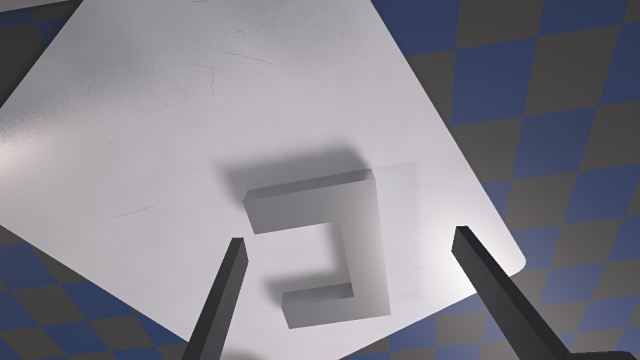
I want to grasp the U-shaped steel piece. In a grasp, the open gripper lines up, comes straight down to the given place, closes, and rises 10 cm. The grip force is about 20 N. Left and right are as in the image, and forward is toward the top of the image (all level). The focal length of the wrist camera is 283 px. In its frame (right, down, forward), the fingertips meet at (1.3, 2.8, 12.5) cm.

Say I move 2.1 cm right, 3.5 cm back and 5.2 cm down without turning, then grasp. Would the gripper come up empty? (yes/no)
no

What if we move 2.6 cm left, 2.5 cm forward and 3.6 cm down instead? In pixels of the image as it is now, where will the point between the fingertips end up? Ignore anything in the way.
(292, 160)

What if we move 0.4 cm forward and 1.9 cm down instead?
(345, 212)

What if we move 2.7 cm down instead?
(343, 209)
